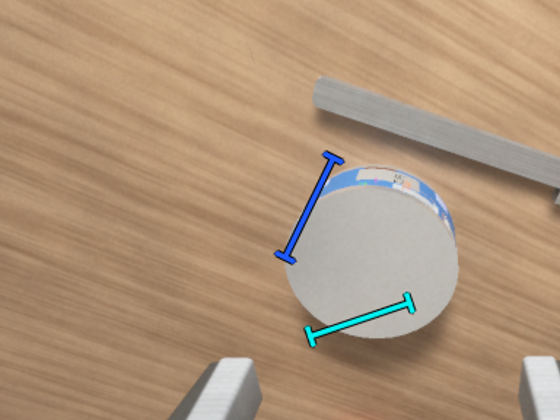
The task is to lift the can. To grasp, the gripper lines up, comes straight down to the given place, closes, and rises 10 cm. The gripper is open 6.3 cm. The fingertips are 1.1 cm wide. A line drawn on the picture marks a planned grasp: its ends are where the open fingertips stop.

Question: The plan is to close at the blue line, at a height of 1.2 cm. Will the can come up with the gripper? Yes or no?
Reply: No
